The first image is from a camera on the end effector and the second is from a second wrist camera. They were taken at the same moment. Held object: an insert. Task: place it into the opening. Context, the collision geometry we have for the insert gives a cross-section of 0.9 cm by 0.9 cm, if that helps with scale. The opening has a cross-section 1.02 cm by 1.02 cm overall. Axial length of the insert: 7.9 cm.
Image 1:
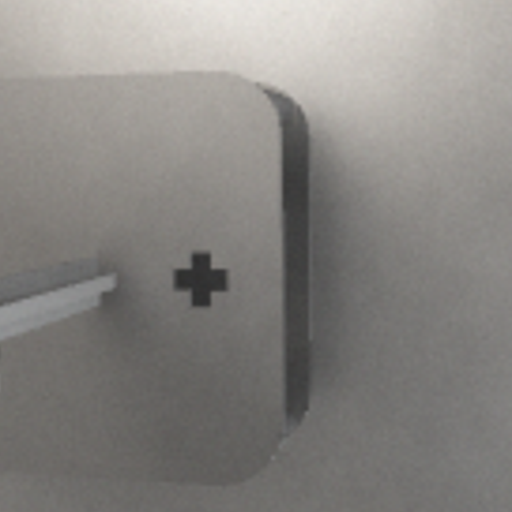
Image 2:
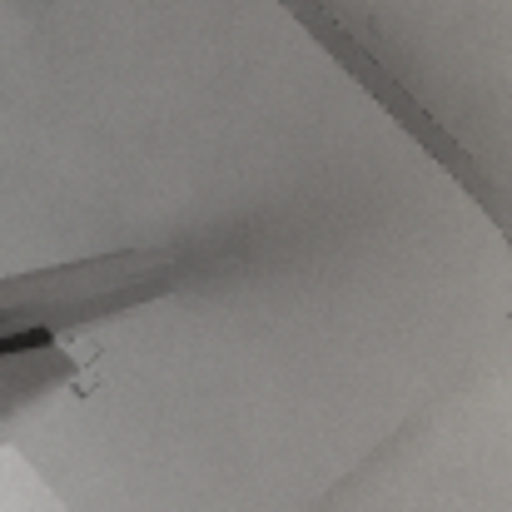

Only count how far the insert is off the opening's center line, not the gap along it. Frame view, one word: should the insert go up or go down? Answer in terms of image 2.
down

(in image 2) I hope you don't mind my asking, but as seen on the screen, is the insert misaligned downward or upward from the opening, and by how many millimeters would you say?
Upward, 8.1 mm

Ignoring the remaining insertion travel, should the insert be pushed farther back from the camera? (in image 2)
Yes.

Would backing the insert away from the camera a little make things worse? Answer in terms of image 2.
No
